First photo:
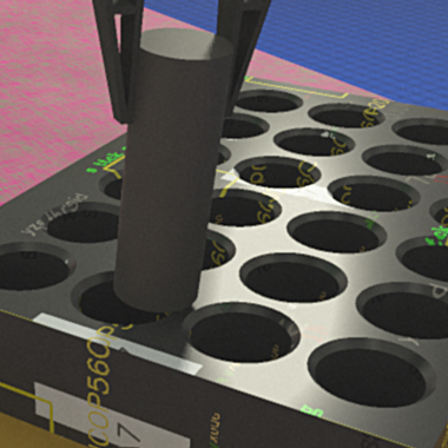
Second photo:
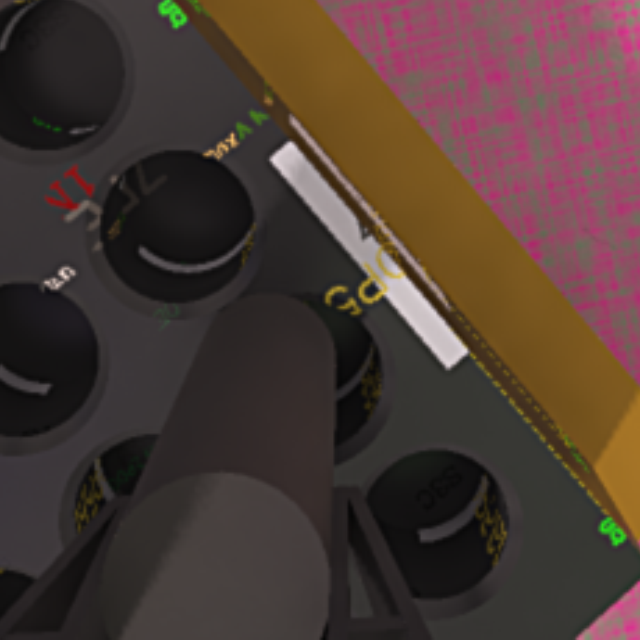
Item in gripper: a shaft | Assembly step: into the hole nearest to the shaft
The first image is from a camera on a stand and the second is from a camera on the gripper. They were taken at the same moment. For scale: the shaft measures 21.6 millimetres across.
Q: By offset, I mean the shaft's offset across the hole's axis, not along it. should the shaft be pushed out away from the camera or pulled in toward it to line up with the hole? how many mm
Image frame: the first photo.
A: pushed out away from the camera, 2.1 mm
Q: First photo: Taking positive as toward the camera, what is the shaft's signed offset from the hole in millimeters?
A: +2.1 mm
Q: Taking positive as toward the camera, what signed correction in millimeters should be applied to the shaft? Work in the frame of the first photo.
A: -2.1 mm
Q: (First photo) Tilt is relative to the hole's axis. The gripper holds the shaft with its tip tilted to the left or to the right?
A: The tip is tilted to the left.
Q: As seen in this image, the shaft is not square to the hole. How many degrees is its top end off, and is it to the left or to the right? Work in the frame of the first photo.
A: 4 degrees, to the right
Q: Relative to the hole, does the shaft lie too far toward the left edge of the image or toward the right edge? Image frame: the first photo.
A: It lies too far toward the right edge.
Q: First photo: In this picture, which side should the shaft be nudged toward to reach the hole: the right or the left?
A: It should be nudged toward the left.
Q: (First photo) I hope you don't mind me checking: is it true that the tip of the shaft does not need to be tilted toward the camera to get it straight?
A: No
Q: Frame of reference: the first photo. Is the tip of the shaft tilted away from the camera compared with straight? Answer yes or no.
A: yes
